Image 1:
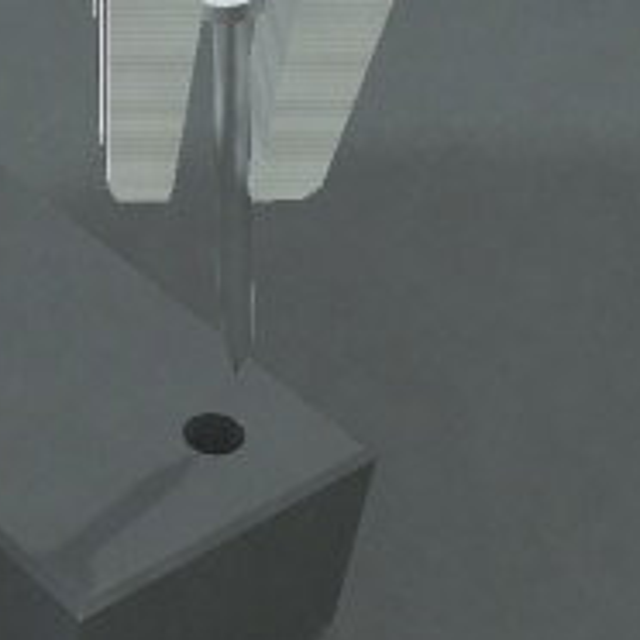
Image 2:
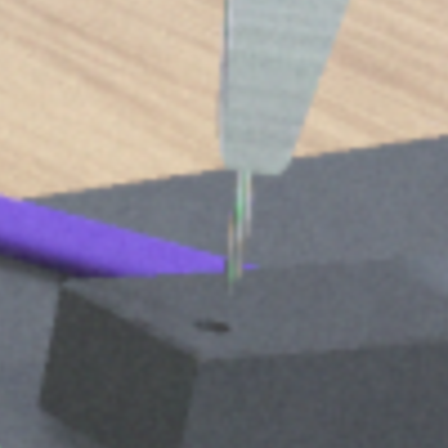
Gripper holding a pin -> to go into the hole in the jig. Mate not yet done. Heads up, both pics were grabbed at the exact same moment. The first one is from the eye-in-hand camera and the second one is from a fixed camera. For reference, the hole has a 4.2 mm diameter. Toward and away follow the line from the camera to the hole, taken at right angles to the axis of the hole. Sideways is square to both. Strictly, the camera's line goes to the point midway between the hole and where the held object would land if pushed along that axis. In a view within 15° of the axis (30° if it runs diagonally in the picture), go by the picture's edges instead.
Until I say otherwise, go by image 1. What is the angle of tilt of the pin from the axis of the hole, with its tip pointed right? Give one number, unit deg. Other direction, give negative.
9
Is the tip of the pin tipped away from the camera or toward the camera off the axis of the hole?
Away
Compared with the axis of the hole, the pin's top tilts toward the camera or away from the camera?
Toward
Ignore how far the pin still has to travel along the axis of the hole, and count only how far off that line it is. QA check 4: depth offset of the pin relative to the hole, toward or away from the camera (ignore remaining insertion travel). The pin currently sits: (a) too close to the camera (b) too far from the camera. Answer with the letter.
b
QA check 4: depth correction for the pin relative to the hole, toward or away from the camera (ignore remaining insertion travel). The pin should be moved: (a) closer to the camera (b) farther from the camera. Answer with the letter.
a
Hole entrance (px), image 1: (213, 433)
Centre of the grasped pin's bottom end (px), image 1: (237, 371)
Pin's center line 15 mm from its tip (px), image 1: (233, 172)
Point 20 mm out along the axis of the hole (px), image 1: (263, 159)
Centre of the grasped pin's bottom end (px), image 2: (229, 295)
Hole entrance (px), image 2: (212, 326)
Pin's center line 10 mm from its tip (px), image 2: (241, 205)
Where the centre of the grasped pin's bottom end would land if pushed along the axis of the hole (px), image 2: (222, 330)
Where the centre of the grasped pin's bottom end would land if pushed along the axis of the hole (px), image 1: (227, 423)
